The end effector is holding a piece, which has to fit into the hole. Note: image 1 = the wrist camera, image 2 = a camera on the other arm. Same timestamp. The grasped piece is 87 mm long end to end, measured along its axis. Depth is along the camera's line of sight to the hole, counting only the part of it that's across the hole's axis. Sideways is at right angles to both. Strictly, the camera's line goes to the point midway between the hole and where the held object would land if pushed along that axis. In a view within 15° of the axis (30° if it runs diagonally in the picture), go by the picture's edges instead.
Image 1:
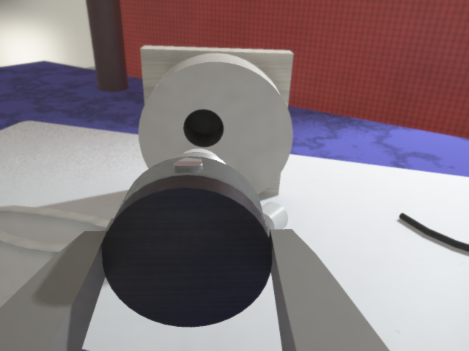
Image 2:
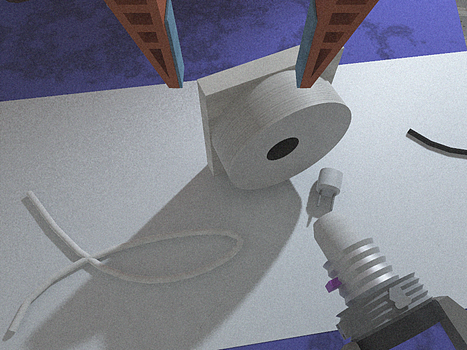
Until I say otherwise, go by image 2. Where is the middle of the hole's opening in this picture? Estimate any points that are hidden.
[282, 149]
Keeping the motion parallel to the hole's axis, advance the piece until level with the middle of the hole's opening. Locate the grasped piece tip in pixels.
[282, 149]
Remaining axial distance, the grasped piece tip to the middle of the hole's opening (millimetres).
65.3 mm
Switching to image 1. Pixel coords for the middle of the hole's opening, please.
[203, 128]
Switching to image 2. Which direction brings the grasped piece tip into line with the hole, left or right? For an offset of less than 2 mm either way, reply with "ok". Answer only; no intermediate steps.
ok
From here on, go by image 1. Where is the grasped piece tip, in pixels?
[199, 167]
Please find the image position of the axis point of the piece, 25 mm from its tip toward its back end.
[197, 186]
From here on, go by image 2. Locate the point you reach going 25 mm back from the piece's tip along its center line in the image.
[344, 248]
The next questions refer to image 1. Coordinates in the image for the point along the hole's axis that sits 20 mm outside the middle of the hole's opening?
[202, 138]
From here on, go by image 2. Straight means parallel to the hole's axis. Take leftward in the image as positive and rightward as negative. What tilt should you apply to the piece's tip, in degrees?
-2°
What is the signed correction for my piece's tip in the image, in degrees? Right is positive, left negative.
2°
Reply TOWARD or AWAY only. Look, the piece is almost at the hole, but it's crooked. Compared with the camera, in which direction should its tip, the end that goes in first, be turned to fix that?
TOWARD
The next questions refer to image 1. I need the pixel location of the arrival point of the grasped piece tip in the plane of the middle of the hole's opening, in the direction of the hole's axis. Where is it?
[203, 128]
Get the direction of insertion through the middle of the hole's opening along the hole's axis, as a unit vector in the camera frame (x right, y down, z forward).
[-0.04, -0.45, 0.89]
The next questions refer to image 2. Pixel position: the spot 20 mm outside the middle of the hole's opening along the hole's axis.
[294, 169]
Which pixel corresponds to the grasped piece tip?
[325, 218]
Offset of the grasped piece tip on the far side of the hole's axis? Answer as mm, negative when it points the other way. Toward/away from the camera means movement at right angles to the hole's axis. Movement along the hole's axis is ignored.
-0.2
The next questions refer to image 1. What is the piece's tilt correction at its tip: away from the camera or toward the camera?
The tip needs 4° toward the camera.
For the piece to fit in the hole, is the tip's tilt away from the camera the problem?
Yes
